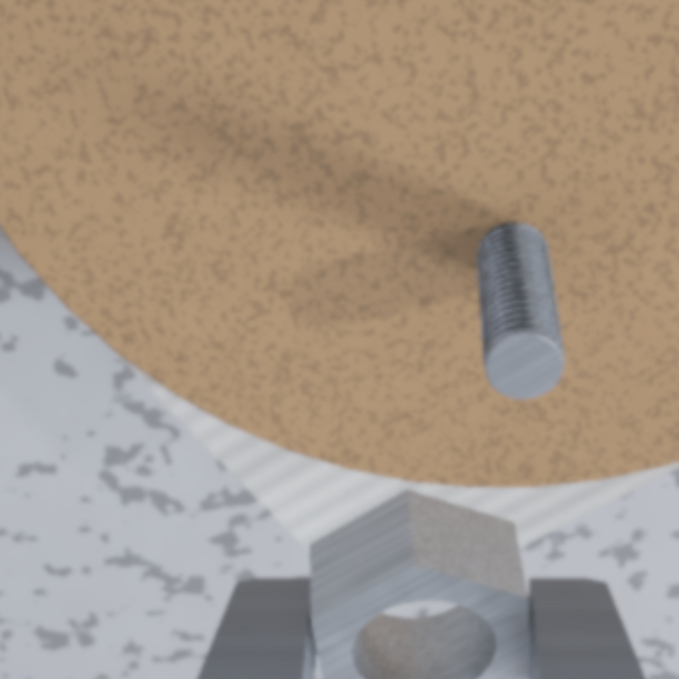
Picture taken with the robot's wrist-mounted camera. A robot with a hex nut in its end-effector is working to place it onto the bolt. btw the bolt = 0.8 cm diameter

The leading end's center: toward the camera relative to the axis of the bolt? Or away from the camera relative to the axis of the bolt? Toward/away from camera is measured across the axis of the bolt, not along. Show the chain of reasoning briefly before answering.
Leading end at (416, 571), bolt at (524, 367)
Gap along the axis ≈ 45.1 mm
Pushed straight on, it lands at (417, 235)
Its miss has a component of 138.4 px toward the camera
Scale that way ≈ 9.3 px/mm
Offset = 138.4 / 9.3 = 14.9 mm
Answer: toward
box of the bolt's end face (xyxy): [484, 333, 564, 400]
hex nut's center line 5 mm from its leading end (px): (422, 628)
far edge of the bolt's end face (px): (525, 400)
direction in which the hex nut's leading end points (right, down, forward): [-0.07, -0.67, 0.74]
